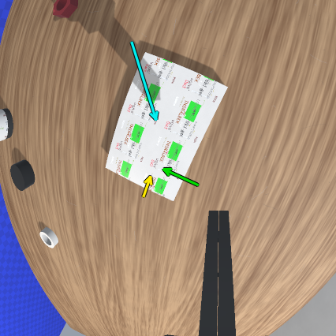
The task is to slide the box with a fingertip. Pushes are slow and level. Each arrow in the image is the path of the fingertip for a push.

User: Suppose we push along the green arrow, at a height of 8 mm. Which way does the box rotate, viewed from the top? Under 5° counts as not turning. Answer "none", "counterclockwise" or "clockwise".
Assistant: clockwise
